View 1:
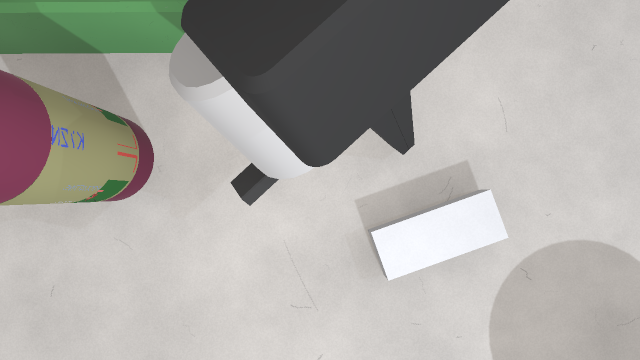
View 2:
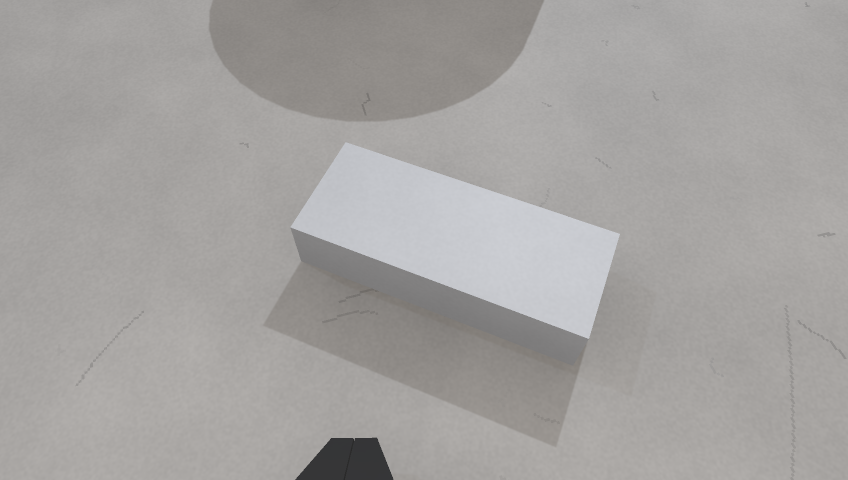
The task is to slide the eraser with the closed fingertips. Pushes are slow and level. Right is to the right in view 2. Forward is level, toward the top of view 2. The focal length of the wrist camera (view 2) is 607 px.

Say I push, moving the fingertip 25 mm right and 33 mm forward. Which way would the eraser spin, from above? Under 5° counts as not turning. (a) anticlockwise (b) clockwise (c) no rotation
a
